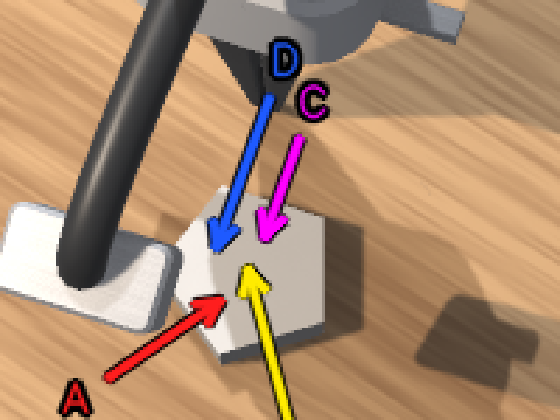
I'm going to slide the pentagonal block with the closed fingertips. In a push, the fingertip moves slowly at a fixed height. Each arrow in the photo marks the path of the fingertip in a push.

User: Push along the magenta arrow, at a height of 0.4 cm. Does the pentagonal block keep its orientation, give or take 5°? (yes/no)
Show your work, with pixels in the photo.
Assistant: The push goes from [299, 139] to [264, 236].
In the photo, it goes mostly down.
The center of mass is at [249, 275]. Projected to the push's height, it's at [250, 279].
The push's line passes through the center of mass.
Pushing down, through the center of mass, slides it with almost no turn.
Answer: yes
